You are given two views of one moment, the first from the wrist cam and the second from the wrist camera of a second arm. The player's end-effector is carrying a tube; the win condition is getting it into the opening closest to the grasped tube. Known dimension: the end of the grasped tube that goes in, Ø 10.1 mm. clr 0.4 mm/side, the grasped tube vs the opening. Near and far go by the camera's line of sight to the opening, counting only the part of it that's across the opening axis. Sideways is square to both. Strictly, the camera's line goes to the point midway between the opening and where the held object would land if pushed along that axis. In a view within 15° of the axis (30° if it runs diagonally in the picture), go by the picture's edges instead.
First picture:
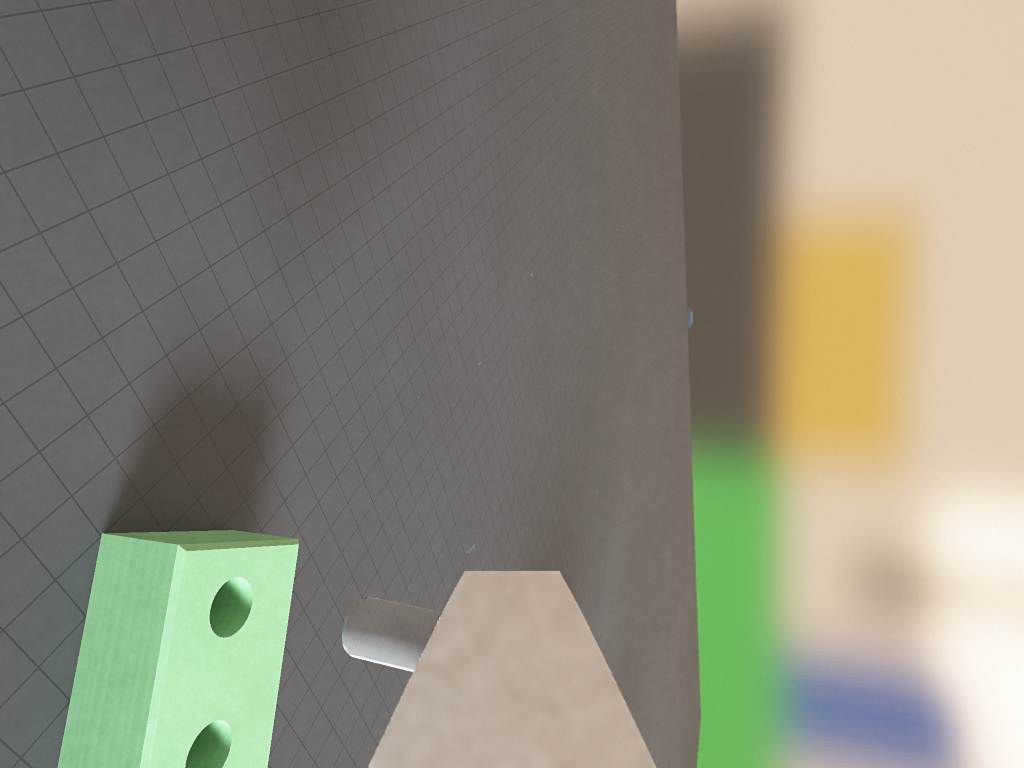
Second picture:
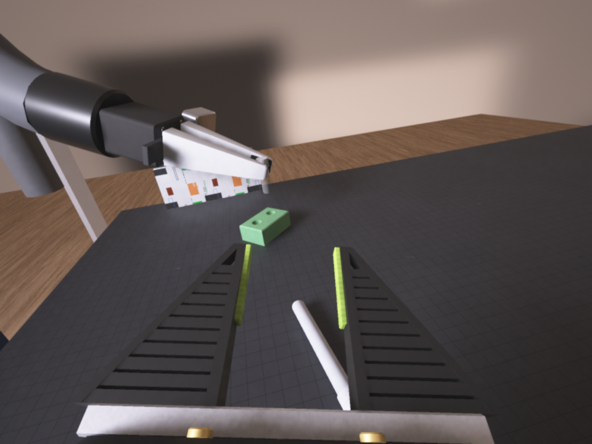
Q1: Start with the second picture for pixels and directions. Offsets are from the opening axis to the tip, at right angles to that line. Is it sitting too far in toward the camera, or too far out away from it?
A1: Too far in toward the camera
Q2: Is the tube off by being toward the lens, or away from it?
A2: Toward the lens, 0.6 mm.
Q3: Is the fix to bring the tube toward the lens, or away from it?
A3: Away from the lens, 0.6 mm.
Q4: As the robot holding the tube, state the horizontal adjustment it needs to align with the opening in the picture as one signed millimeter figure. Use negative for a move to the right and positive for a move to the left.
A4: +1.3 mm
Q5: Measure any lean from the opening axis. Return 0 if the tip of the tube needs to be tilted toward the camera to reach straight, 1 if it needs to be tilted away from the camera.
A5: 0
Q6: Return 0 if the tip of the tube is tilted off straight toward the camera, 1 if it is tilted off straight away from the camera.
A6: 1
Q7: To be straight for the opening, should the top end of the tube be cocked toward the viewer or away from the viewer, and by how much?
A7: Away from the viewer, 2°
